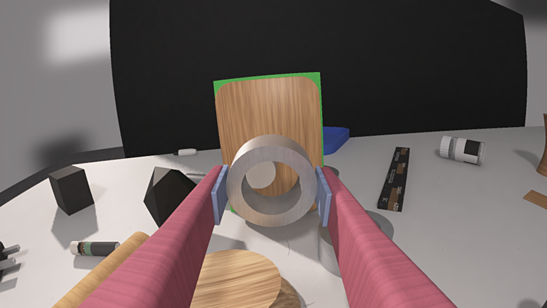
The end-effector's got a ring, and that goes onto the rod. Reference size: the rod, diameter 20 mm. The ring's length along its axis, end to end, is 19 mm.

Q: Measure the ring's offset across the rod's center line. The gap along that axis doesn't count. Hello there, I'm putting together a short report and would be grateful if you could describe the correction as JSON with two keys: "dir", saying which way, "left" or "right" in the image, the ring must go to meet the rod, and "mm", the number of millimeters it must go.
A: {"dir": "left", "mm": 7.7}
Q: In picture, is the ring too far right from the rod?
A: Yes
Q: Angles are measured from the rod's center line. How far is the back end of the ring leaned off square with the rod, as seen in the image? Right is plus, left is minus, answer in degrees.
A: 4°
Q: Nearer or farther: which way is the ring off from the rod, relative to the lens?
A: Nearer
